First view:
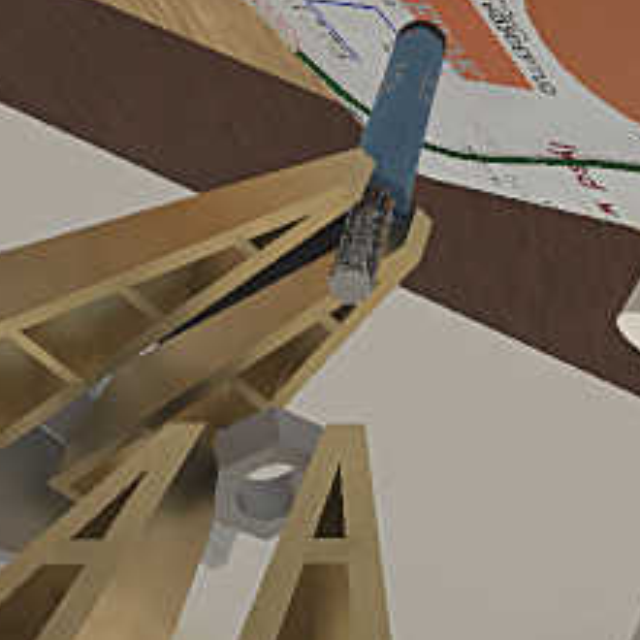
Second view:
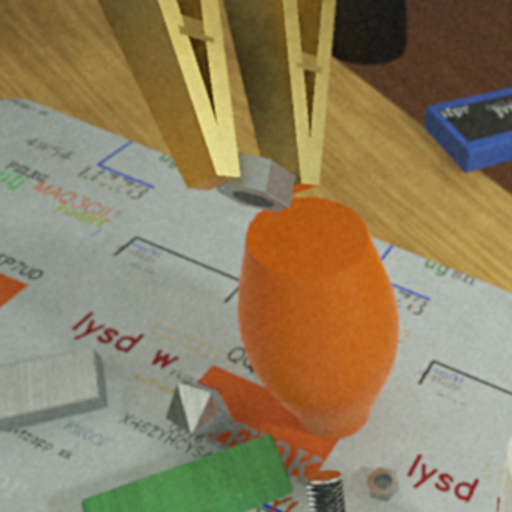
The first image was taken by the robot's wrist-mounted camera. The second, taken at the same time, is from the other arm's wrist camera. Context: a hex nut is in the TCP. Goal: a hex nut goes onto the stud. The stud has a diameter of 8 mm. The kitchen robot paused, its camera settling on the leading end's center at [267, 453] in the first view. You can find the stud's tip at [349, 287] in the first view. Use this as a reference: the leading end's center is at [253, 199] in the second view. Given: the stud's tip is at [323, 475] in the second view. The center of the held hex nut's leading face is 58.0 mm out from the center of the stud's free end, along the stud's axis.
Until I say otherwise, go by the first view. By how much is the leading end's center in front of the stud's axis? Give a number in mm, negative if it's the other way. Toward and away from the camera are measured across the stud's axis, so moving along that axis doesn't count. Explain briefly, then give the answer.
The first view: leading end at [267, 453], stud at [349, 287]
The second view: leading end at [253, 199], stud at [323, 475]
Let g be the gap along the axis, d the offset away from the first view's camera, and s the offset to the right in the first view
s ≈ -4.0 mm
In the first view it looks 21.6 mm out along the axis: 0.58 g + 0.81 d + 0.01 s = 21.6
In the second view it looks 59.2 mm out along the axis: 0.95 g - 0.31 d + 0.09 s = 59.2
Solving: g = 57.9 mm, d = -14.7 mm
Final answer: 14.7
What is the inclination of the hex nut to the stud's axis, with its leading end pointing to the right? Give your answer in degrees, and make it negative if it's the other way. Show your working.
Leading end at [267, 453]
10 mm back along its center line: [276, 512]
If it were straight, that would be at [246, 515]
The difference has a component of 27.2 px to the right
At about 9.0 px/mm, that's 27.2 / 9.0 = 3.0 mm
Its tail end leans asin(3.0 / 10) = 17° that way, so its leading end points to the left
Final answer: -17
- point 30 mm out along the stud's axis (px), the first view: [315, 401]
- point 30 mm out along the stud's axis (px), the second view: [308, 336]
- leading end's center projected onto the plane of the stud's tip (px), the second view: [286, 461]
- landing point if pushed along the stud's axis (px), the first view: [348, 209]
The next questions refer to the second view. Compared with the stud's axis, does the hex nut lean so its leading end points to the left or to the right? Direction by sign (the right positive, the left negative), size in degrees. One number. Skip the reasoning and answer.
-16
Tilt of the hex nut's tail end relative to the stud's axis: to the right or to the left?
right
